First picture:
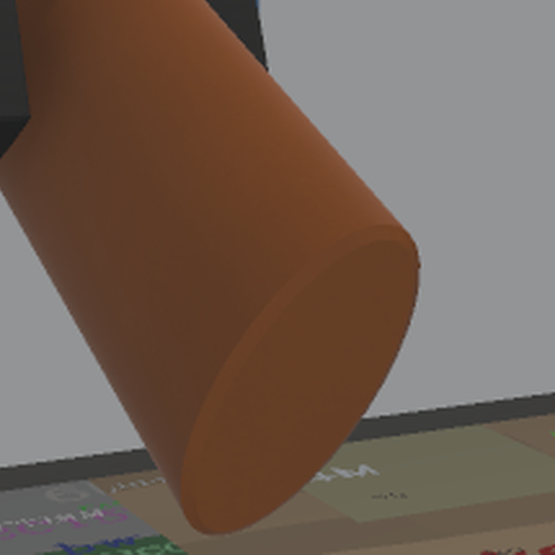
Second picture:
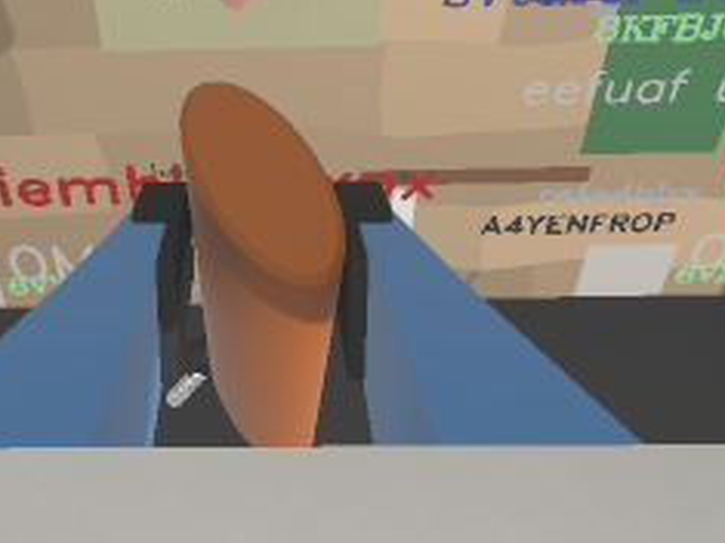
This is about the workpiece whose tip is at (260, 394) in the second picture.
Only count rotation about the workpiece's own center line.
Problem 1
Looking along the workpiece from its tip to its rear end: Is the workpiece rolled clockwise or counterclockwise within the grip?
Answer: Clockwise
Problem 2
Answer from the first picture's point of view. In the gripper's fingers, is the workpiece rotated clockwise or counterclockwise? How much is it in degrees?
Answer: Clockwise, 29°
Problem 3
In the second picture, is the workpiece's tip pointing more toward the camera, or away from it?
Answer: Away
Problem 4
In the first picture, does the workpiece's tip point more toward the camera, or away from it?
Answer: Toward
